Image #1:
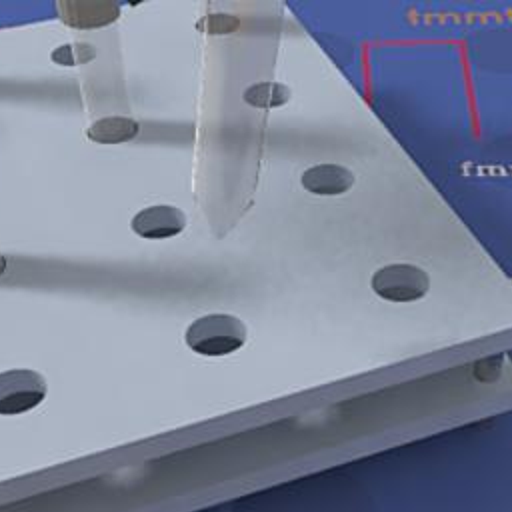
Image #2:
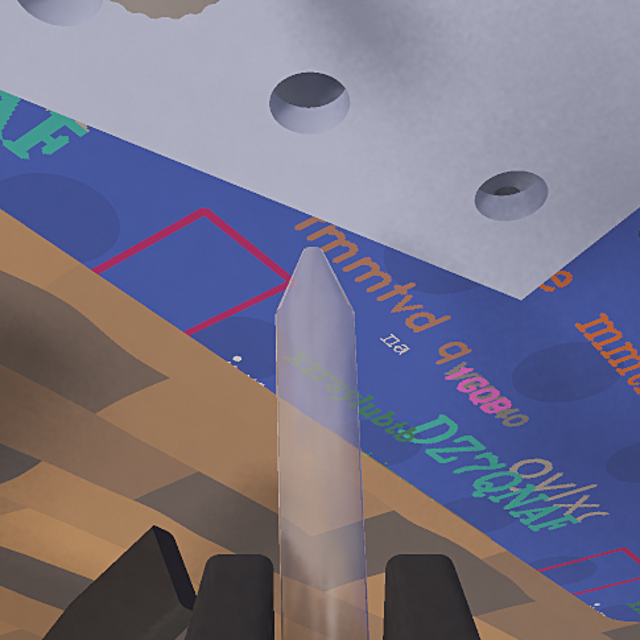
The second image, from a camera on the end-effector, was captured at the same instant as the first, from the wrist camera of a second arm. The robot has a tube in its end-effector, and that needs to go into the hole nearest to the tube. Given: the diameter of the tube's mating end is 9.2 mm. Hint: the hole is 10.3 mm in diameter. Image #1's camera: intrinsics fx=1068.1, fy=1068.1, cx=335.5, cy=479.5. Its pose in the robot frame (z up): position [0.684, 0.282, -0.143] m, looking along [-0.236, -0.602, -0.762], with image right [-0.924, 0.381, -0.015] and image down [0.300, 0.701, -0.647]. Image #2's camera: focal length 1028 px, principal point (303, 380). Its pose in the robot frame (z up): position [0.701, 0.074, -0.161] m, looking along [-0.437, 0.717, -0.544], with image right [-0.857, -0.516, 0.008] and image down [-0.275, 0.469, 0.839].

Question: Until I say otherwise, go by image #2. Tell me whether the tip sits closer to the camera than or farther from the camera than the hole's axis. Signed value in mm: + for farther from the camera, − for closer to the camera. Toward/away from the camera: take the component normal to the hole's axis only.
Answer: 3.3
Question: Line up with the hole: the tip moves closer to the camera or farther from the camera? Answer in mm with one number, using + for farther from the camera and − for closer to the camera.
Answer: -3.3
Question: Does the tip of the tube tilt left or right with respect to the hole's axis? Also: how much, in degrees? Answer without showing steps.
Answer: left, 1 degree
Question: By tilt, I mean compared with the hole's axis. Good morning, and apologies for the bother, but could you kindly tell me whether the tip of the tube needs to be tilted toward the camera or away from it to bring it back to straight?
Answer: Away
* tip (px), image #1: (219, 233)
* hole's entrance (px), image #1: (216, 334)
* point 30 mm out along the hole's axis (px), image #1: (195, 177)
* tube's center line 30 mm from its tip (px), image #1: (239, 58)
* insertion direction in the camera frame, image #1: [0.02, 0.65, 0.76]
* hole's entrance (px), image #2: (309, 104)
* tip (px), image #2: (312, 250)
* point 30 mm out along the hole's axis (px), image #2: (312, 290)
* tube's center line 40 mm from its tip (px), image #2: (323, 590)
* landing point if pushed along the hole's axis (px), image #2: (310, 123)
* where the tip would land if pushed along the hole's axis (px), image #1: (232, 341)
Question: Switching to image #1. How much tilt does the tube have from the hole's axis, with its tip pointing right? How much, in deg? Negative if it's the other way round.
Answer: -10
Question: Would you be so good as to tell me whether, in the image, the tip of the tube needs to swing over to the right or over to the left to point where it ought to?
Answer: It needs to swing 10° over to the right.
